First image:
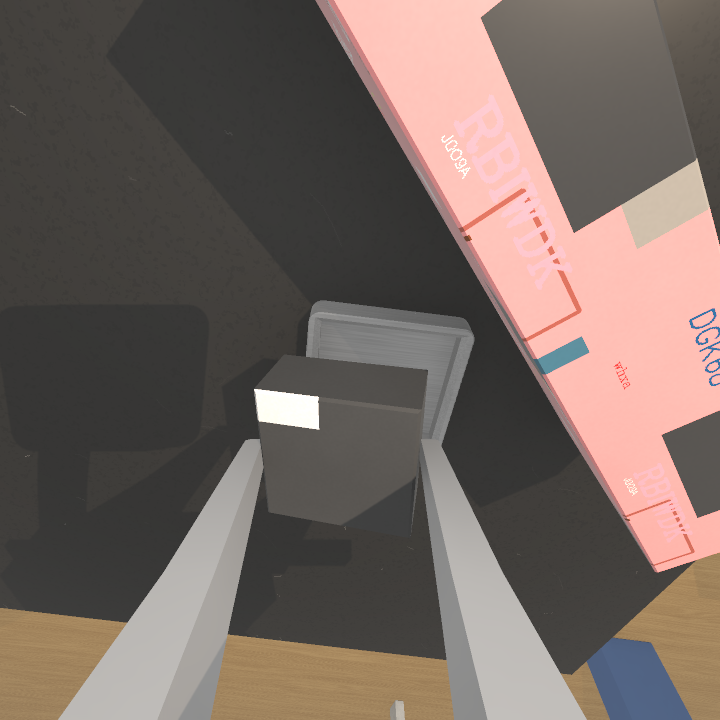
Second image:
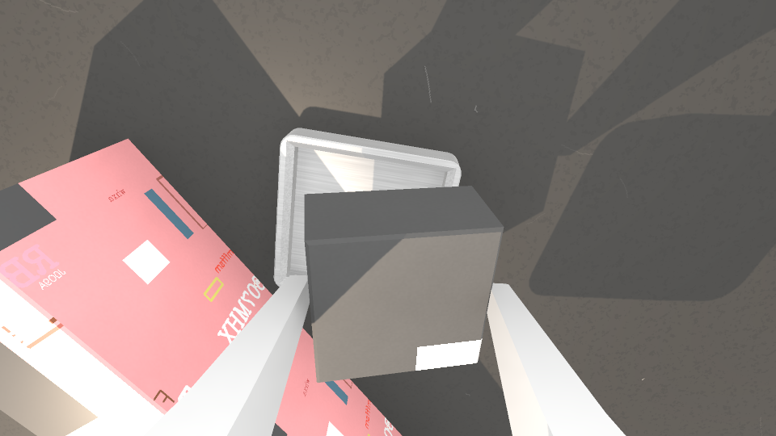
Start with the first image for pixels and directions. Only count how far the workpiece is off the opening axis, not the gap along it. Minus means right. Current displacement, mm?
9 mm

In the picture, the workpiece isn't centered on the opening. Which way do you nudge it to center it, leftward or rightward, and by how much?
Rightward, 9 mm

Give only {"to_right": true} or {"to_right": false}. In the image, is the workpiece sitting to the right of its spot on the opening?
{"to_right": false}

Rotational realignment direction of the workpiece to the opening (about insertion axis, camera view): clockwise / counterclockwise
clockwise

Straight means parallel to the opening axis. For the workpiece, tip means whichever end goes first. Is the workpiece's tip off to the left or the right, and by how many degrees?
The right, 12.1°

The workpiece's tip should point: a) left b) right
a

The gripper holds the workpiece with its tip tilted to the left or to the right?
The tip is tilted to the right.

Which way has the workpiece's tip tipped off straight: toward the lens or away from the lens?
Away from the lens, by 5.8°.

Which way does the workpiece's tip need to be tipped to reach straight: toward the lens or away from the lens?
Toward the lens, by 5.8°.

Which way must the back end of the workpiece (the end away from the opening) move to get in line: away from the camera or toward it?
Away from the camera
